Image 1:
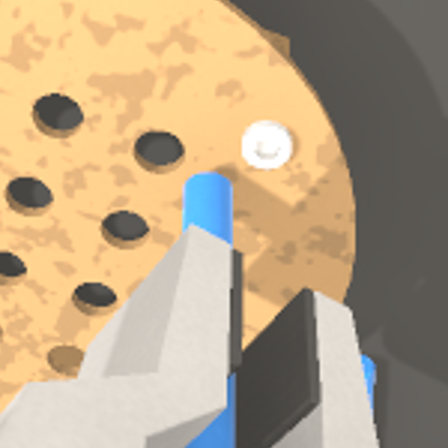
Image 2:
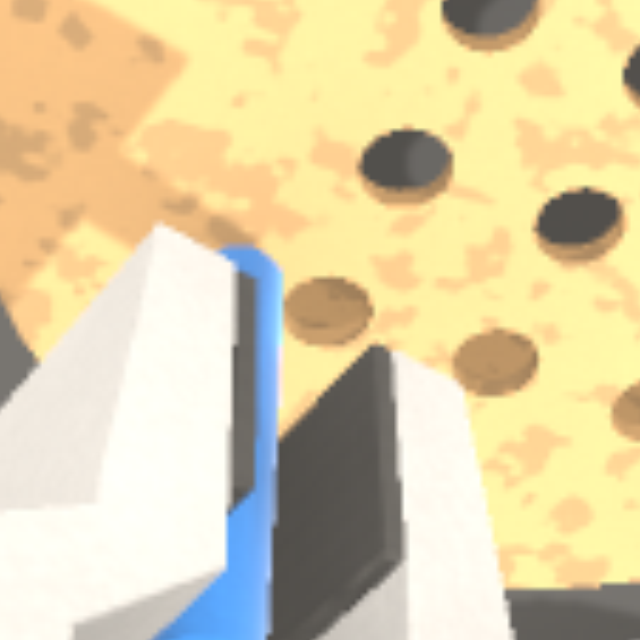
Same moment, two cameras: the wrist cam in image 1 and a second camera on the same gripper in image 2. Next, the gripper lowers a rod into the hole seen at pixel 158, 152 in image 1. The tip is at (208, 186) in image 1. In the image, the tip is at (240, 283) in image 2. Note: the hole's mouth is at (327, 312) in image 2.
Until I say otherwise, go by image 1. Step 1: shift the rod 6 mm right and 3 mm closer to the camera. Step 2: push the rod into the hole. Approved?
Not yet. That move goes the wrong way. Swing the rod's back end 3° left and 12° closer to the camera, pivoting on its tip. Shift the rod 6 mm left and 3 mm closer to the camera. Then push it straight in.
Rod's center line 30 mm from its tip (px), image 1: (205, 405)
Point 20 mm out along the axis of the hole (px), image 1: (142, 258)
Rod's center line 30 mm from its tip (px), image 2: (216, 525)
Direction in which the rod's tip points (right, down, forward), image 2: [0.07, -0.24, 0.97]
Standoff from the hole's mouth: 2 mm
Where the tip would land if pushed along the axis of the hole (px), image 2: (240, 268)
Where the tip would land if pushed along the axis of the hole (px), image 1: (208, 179)
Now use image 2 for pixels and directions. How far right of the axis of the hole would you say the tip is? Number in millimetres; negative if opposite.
-6
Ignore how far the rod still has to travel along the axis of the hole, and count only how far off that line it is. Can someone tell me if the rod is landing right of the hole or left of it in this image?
It's landing left of it.
